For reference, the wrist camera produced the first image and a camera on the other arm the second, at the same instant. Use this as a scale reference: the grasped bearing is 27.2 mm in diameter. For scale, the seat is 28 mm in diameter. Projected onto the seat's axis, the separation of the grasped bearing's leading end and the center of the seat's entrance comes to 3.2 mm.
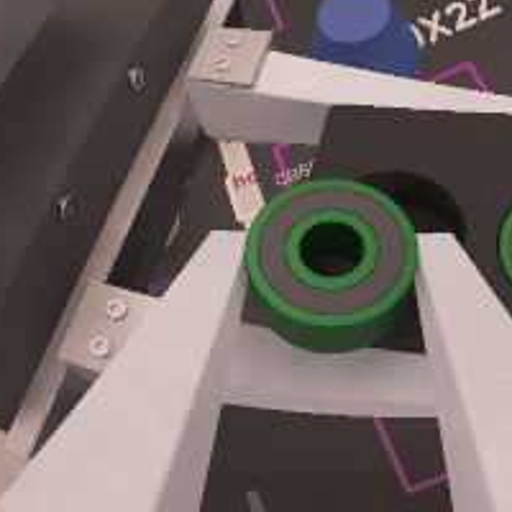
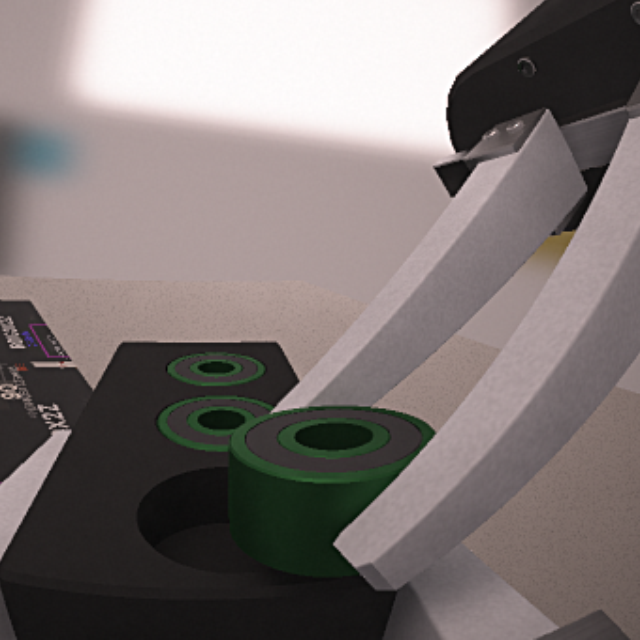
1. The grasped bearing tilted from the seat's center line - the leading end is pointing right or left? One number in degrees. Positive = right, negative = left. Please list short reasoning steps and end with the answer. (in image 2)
Leading end at [329, 520]
10 mm back along its center line: [332, 456]
If it were straight, that would be at [337, 460]
The difference has a component of 3.4 px left
At about 7.64 px/mm, that's 3.4 / 7.64 = 0.4 mm
Its back end leans asin(0.4 / 10) = 2° that way, so its leading end points right
Answer: +2
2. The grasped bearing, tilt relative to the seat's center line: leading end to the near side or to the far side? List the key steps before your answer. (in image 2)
Leading end at [329, 520]
10 mm back along its center line: [332, 456]
If it were straight, that would be at [337, 460]
The difference has a component of 4.3 px to the far side
At about 3.76 px/mm, that's 4.3 / 3.76 = 1.1 mm
Its back end leans asin(1.1 / 10) = 6° that way, so its leading end points to the near side
Answer: Near side
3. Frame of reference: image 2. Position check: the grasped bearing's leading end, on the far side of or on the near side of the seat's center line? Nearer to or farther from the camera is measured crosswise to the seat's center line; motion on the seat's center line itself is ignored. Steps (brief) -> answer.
Image 2: leading end at [329, 520], seat at [230, 512]
Image 1: leading end at [331, 281], seat at [389, 232]
Let g be the gap along the axis, d the offset away from image 2's camera, and s the offset to the right in image 2
s ≈ 14.1 mm
In image 2 it looks -1.4 mm out along the axis: 0.8 g + 0.59 d - 0.07 s = -1.4
In image 1 it looks -10.7 mm across the axis (right is positive): 0.9 d - 0.43 s = -10.7
Solving: g = 3.3 mm, d = -5.2 mm
Answer: Near side
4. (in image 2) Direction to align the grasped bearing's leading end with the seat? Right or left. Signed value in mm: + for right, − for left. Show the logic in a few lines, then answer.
Leading end at [329, 520], seat at [230, 512]
Gap along the axis ≈ 3.2 mm
Pushed straight in, it lands at [326, 537]
Its miss has a component of 98.2 px right
Scale that way ≈ 6.97 px/mm
Offset = 98.2 / 6.97 = 14.1 mm
Answer: -14.1
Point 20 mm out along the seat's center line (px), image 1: [382, 174]
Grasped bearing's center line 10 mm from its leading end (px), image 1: [331, 256]
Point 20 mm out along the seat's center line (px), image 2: [234, 395]
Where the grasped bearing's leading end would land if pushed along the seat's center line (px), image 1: [333, 288]
